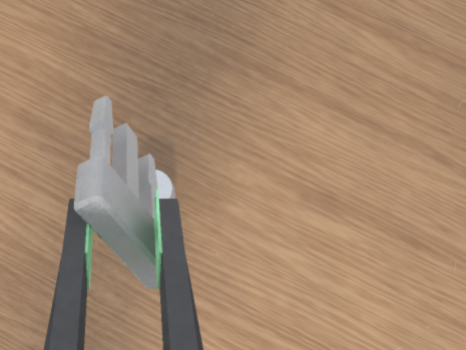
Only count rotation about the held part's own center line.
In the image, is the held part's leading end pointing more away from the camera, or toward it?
away

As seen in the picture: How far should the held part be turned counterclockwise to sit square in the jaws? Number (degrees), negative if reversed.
-31

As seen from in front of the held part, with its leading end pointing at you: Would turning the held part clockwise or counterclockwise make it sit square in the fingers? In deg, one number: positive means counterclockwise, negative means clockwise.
31
